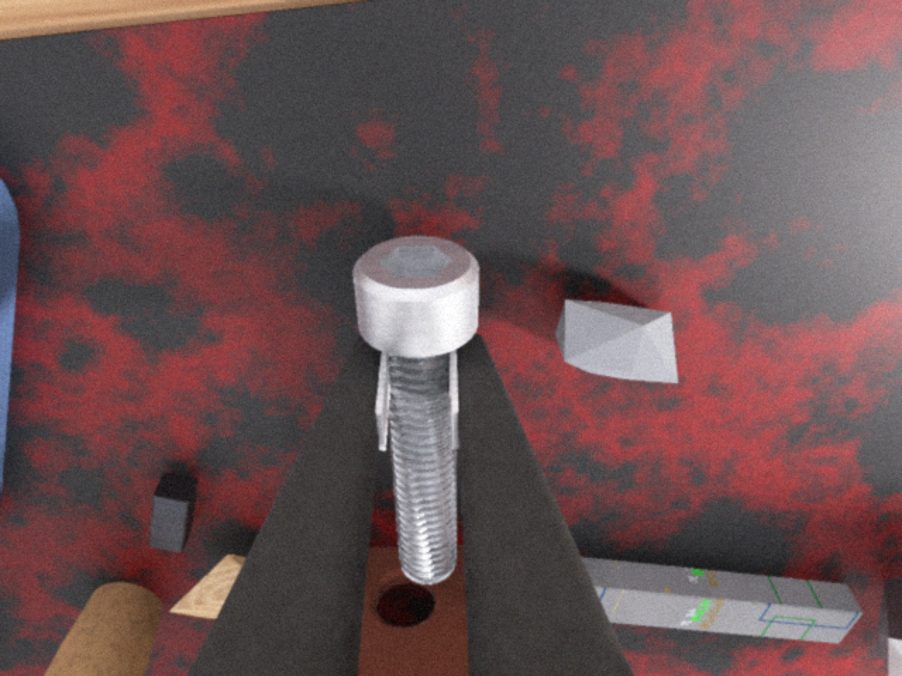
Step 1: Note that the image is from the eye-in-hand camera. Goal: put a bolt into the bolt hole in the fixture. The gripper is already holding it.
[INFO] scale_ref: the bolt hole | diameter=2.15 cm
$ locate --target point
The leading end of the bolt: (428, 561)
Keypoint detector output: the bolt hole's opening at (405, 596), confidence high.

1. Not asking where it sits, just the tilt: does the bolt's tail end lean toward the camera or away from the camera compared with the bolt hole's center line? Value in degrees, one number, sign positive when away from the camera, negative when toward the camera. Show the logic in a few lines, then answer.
Tip at (428, 561)
50 mm back along its center line: (424, 458)
If it were straight, that would be at (421, 454)
The difference has a component of 4.6 px toward the camera
At about 2.27 px/mm, that's 4.6 / 2.27 = 2.0 mm
Its tail end leans asin(2.0 / 50) = 2° that way, so its tip points away from the camera
Answer: -2
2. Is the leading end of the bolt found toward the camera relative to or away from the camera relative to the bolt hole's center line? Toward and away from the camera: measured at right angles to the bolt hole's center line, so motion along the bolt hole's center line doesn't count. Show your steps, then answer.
Tip at (428, 561), bolt hole at (405, 596)
Gap along the axis ≈ 14.8 mm
Pushed straight in, it lands at (429, 588)
Its miss has a component of 5.9 px away from the camera
Scale that way ≈ 2.41 px/mm
Offset = 5.9 / 2.41 = 2.4 mm
Answer: Away
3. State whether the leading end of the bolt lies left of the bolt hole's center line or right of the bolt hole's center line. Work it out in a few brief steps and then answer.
Tip at (428, 561), bolt hole at (405, 596)
Gap along the axis ≈ 14.8 mm
Pushed straight in, it lands at (429, 588)
Its miss has a component of 25.4 px right
Scale that way ≈ 2.82 px/mm
Offset = 25.4 / 2.82 = 9.0 mm
Answer: Right
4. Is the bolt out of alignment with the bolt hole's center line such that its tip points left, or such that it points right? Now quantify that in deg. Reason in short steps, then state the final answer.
Tip at (428, 561)
50 mm back along its center line: (424, 458)
If it were straight, that would be at (421, 454)
The difference has a component of 1.9 px right
At about 3.29 px/mm, that's 1.9 / 3.29 = 0.6 mm
Its tail end leans asin(0.6 / 50) = 1° that way, so its tip points left
Answer: 1° left
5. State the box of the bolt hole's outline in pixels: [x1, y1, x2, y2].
[374, 571, 435, 624]
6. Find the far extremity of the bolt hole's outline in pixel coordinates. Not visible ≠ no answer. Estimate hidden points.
(403, 571)
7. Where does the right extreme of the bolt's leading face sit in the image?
(454, 558)
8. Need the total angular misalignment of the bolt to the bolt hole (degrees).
2
